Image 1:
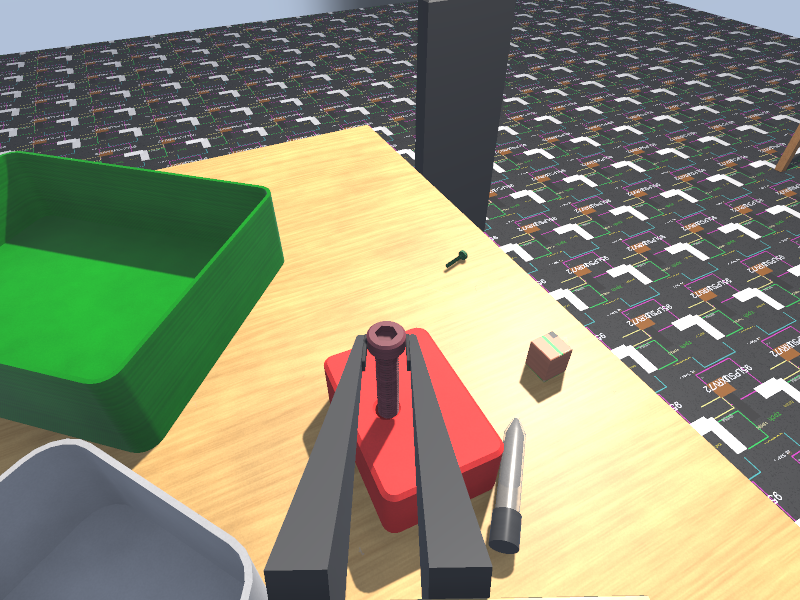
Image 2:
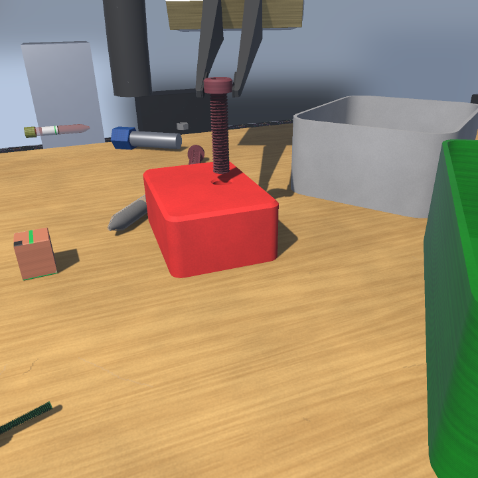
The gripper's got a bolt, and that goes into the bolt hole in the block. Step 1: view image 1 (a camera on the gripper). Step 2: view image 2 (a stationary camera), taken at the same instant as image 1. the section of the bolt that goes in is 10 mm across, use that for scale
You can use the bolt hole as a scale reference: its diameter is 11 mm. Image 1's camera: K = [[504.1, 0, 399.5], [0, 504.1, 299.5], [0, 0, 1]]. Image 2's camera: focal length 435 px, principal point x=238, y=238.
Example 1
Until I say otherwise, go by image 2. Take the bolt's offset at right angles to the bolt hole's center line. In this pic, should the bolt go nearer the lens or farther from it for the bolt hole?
Nearer

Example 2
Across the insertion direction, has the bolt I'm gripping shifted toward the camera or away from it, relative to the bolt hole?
It has shifted away from the camera.

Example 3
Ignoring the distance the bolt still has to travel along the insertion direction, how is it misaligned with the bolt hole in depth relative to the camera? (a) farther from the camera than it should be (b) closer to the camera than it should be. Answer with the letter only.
a
